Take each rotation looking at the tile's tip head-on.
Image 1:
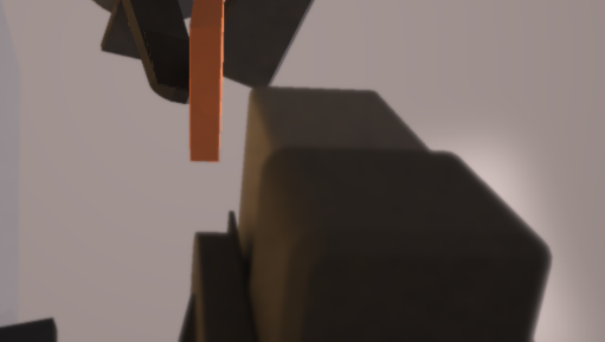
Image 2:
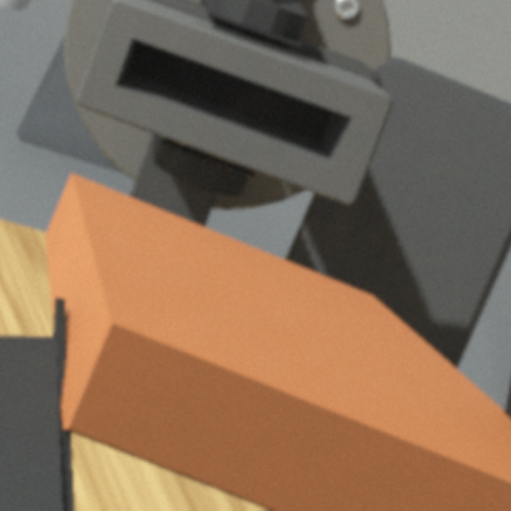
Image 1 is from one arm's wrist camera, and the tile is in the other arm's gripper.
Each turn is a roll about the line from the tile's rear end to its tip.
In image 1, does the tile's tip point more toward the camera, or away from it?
toward
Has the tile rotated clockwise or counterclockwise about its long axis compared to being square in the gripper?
counterclockwise
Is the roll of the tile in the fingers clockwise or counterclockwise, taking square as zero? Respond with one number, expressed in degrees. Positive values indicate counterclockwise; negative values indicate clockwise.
20
